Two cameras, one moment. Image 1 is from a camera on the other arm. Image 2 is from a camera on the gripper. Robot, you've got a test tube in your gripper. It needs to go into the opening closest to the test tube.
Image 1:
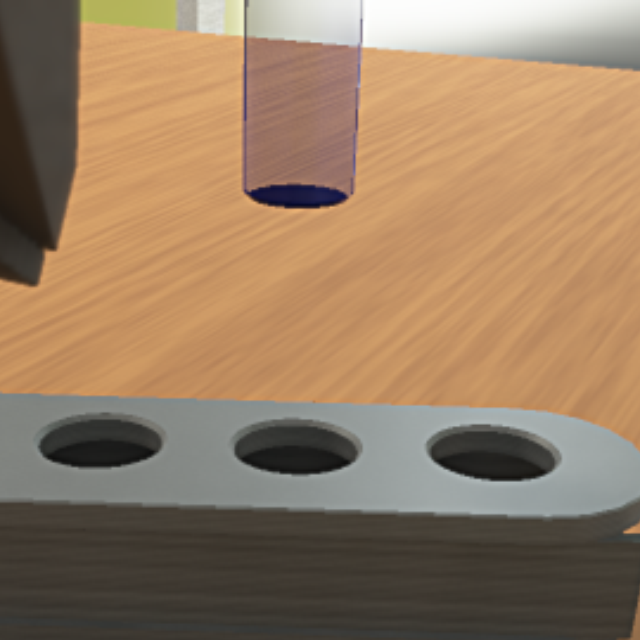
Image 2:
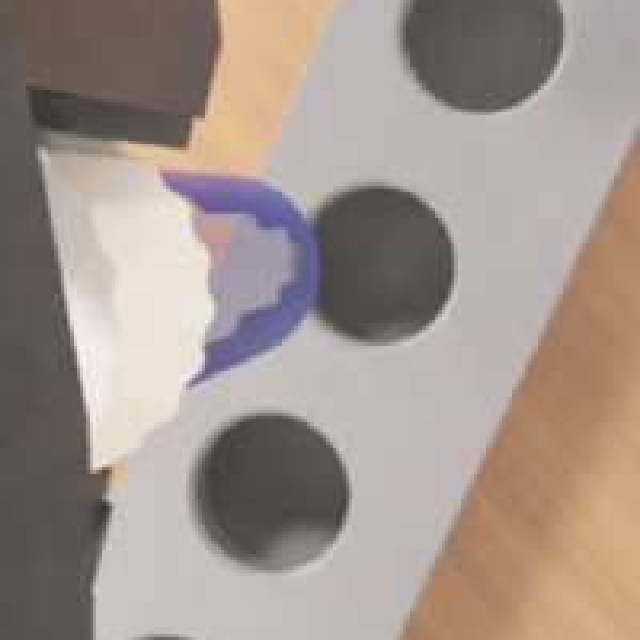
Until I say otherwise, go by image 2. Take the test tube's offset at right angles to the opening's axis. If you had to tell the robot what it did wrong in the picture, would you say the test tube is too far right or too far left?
I'd say it's too far left.

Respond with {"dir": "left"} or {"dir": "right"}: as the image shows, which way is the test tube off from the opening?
{"dir": "left"}

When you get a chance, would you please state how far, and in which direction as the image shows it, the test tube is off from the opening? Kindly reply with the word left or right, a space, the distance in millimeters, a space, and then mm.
left 6.4 mm

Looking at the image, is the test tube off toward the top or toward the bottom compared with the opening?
It's off toward the top of the image.
